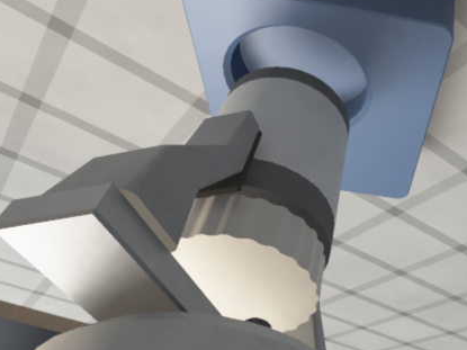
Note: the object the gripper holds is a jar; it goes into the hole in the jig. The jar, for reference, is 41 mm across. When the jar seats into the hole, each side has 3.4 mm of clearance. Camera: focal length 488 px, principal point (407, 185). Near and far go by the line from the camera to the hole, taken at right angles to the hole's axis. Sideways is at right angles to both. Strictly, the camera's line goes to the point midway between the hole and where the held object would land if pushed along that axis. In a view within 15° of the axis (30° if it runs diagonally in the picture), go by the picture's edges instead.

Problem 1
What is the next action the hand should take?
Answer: Tilt the jar's back end 13.8° away from the viewer, pivoting on its leading end. Then push it straight in.

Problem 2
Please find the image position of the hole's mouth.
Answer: (298, 87)

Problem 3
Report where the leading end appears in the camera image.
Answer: (289, 118)

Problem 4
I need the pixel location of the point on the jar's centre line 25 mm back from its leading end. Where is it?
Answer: (274, 165)

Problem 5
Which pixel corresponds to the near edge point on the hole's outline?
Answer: (313, 35)

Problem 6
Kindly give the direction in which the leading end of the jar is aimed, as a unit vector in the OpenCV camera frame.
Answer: [0.00, -0.66, 0.75]

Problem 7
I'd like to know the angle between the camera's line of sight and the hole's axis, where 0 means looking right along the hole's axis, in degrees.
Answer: 46.2°

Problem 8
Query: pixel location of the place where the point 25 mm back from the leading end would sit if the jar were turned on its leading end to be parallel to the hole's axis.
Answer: (272, 178)

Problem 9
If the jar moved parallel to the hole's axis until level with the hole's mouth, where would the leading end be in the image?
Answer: (297, 90)
